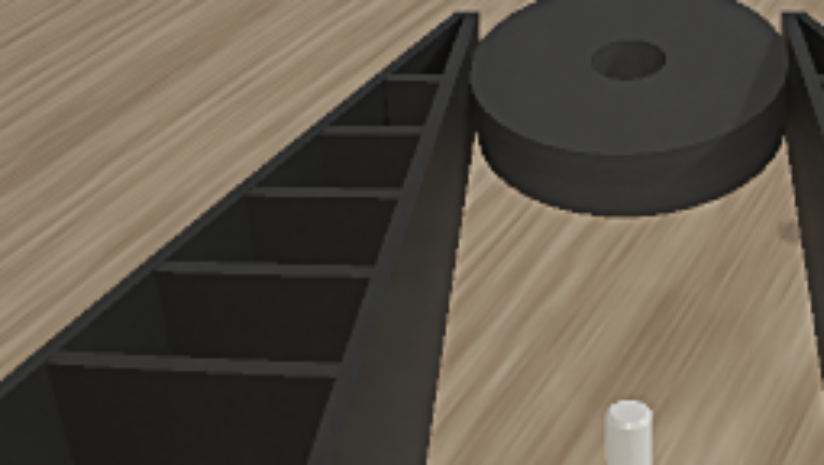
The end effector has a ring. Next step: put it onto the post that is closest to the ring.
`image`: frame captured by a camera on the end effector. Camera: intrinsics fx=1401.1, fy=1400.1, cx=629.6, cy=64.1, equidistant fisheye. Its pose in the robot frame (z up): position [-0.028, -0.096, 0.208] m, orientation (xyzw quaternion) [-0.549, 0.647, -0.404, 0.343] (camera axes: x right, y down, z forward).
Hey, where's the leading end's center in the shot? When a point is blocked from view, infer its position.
(631, 121)
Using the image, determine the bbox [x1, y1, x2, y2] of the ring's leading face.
[477, 40, 785, 218]
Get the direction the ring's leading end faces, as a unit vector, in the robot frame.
[0.11, -0.06, -0.99]
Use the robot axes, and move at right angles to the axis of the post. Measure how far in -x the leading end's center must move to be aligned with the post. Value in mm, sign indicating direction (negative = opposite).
4.7
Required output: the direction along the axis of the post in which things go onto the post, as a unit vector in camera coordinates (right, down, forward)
[0.00, 0.90, 0.44]
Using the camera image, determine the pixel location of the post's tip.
(628, 411)
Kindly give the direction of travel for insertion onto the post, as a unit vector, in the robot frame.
[0.00, 0.00, -1.00]
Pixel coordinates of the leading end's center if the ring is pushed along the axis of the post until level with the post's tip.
(631, 390)
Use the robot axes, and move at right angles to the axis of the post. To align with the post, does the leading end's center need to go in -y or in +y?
+y
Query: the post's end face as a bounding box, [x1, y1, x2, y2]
[611, 399, 646, 422]
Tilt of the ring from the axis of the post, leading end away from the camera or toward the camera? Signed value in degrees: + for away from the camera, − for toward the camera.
7
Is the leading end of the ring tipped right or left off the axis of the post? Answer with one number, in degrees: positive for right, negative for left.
2
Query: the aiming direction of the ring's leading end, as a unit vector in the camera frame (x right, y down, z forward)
[0.04, 0.84, 0.54]
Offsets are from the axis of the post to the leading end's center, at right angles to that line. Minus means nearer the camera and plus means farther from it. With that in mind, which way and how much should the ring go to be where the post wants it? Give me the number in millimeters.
-4.9 mm
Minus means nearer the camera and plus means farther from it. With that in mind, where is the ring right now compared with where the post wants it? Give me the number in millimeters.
+4.9 mm
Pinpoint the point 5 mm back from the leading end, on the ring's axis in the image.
(630, 90)
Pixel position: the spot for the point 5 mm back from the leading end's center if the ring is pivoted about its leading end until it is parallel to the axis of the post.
(631, 87)
